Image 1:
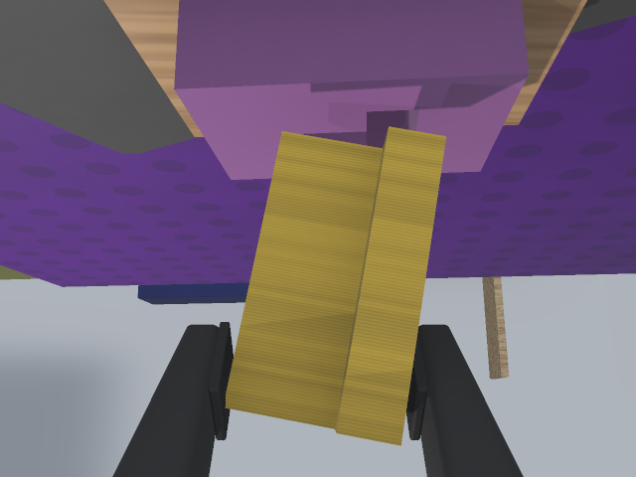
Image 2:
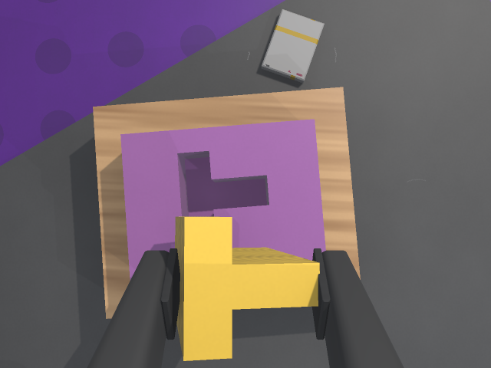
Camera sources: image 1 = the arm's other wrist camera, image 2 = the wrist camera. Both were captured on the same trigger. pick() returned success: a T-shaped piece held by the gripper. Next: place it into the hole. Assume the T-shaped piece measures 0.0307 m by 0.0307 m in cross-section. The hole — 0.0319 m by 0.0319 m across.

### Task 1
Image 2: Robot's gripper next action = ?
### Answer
Tilt the T-shaped piece's back end 11° to the left, pivoting on its tip. Twist it 4° anticlockwise, as seen from its back end. Shift the T-shaped piece 23 mm toward the top of the picture. Then push it straight in.
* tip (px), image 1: (356, 153)
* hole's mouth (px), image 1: (349, 141)
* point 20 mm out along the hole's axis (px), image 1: (350, 219)
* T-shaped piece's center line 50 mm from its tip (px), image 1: (311, 401)
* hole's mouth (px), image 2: (224, 193)
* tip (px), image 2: (221, 262)
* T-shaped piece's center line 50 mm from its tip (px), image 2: (250, 283)
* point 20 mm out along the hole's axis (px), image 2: (221, 191)
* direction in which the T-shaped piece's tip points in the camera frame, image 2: [-0.18, 0.07, 0.98]
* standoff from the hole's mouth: 13 mm
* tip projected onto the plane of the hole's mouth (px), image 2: (223, 258)
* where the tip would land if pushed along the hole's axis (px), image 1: (355, 96)
